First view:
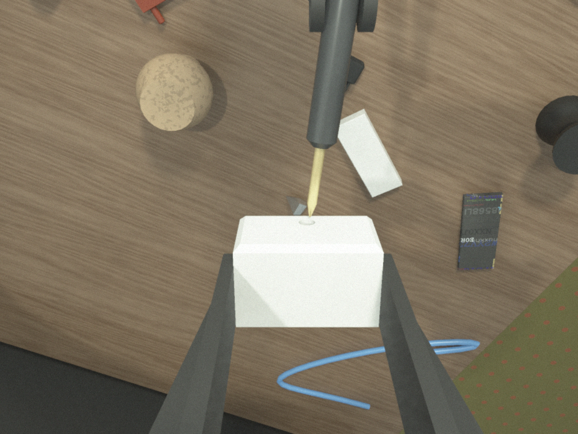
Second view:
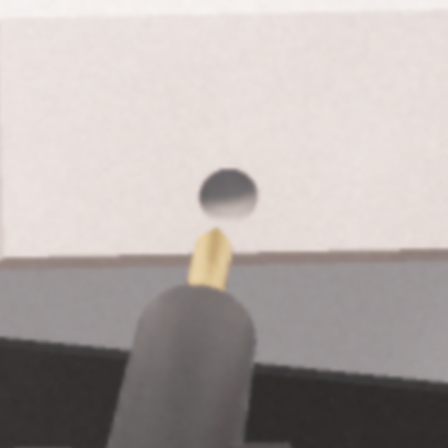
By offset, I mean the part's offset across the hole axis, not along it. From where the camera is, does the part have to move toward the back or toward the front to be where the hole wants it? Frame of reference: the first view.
front
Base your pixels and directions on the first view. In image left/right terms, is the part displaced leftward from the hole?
No
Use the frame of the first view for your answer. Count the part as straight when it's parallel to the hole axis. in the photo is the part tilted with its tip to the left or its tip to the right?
left
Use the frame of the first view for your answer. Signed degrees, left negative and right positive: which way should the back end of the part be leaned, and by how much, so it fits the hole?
-7°
